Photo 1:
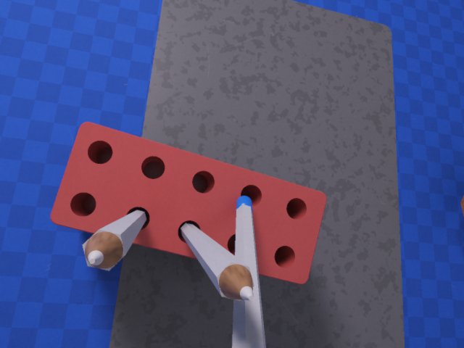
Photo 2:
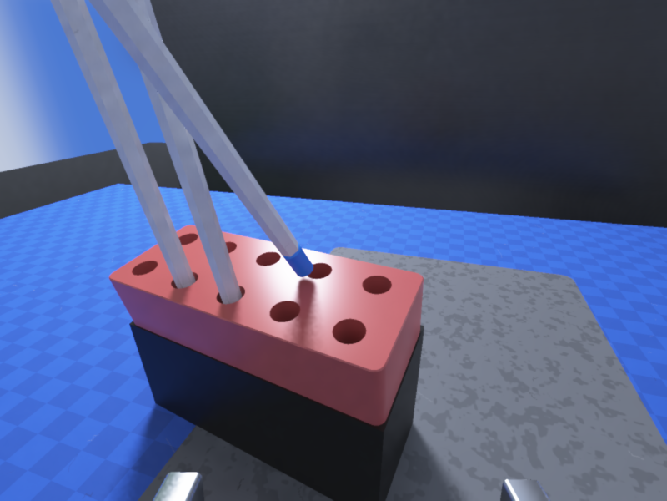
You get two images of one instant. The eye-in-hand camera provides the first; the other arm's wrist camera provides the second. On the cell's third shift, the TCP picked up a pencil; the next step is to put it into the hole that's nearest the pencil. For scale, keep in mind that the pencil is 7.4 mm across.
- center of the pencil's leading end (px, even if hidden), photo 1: [244, 202]
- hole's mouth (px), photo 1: [251, 195]
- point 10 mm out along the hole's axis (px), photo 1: [256, 195]
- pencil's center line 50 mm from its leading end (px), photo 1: [245, 247]
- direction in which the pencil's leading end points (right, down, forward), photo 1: [0.02, -0.23, 0.97]
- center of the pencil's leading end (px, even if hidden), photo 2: [305, 270]
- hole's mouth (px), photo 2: [318, 270]
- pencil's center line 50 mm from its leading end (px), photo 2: [233, 170]
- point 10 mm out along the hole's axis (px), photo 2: [315, 249]
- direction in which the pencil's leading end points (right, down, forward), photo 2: [0.36, 0.61, 0.71]
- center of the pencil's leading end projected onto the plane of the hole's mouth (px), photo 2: [306, 275]
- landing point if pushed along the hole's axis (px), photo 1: [242, 202]
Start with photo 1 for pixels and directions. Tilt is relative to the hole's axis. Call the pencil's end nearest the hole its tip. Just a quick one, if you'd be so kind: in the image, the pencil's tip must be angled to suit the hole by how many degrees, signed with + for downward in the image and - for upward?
+17°
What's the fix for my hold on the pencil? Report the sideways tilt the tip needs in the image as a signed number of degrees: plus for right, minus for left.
-13°
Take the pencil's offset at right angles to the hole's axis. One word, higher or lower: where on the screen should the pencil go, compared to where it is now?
higher
